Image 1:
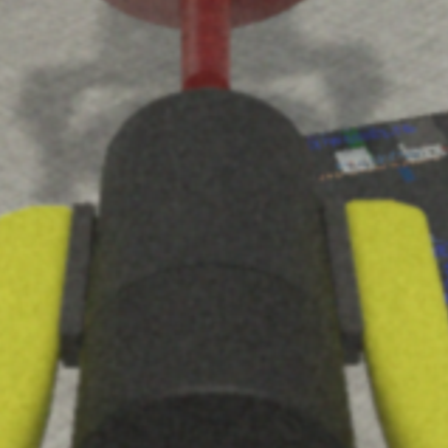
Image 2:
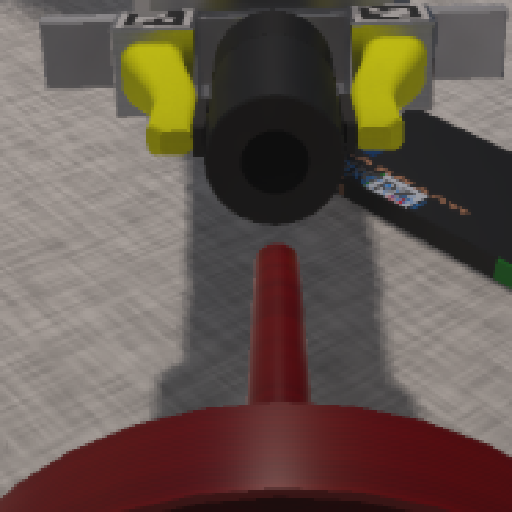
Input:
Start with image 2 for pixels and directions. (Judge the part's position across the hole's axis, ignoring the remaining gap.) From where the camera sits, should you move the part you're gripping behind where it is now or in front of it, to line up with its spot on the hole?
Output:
In front
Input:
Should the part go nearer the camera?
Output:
Yes
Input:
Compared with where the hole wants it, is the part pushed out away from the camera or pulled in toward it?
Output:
Pushed out
